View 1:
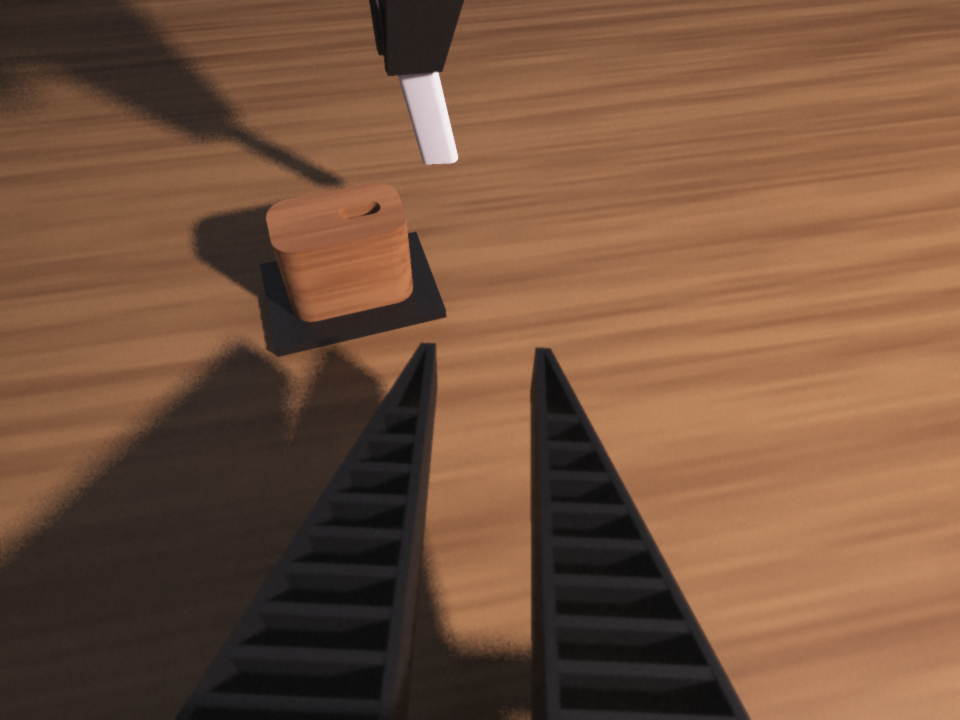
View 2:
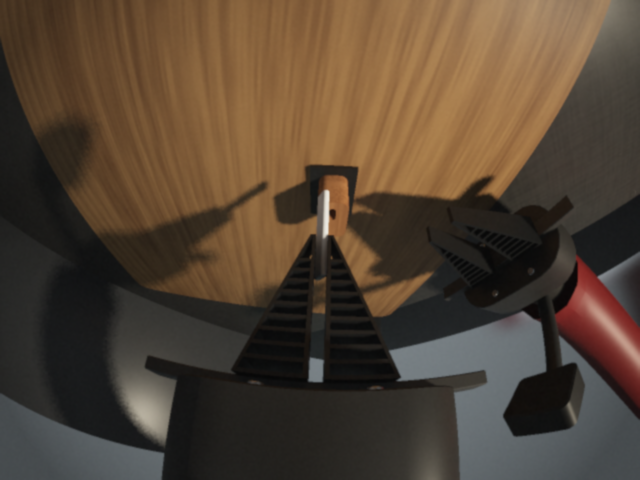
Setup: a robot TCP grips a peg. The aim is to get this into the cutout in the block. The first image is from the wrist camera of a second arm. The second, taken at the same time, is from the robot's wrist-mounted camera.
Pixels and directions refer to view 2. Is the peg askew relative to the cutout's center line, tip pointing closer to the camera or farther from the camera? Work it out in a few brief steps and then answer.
If it were straight, the peg would be seen about 44° from end-on
It's seen about 54° from end-on
Its tail end leans 54 - 44 = 10° farther from the camera, so its tip points closer to the camera
Answer: Closer
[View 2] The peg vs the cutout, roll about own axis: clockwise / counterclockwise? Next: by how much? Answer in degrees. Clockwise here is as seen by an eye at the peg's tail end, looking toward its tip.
24 deg clockwise
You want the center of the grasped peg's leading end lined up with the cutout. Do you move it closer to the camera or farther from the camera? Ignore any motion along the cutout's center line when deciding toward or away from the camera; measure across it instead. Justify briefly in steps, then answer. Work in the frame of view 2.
View 2: tip at (323, 194), cutout at (332, 214)
View 1: tip at (440, 160), cutout at (359, 210)
Let g be the gap along the axis, d the offset away from view 2's camera, and s the offset to the right in view 2
s ≈ -5.3 mm
In view 2 it looks -11.2 mm out along the axis: 0.75 g + 0.66 d + 0.01 s = -11.2
In view 1 it looks 22.0 mm across the axis (right is positive): -0.99 d + 0.12 s = 22.0
Solving: g = 5.3 mm, d = -22.9 mm
Answer: Farther
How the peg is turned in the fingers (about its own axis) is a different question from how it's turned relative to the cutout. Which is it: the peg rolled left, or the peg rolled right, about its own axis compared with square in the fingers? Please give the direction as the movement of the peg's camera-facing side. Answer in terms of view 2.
Right
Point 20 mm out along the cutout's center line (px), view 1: (348, 142)
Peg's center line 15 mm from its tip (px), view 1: (427, 111)
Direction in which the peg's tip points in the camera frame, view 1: [0.16, 0.54, 0.83]
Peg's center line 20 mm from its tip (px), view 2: (322, 226)
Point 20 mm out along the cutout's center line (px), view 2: (331, 240)
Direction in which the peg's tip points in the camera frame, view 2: [0.04, -0.90, 0.43]
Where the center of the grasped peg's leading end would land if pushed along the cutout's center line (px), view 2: (323, 187)
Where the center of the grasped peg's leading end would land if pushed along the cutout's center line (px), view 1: (441, 177)
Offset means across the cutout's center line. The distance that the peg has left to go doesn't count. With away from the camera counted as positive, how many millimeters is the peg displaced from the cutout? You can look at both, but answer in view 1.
9.8 mm
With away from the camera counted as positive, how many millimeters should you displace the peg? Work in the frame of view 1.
-9.8 mm
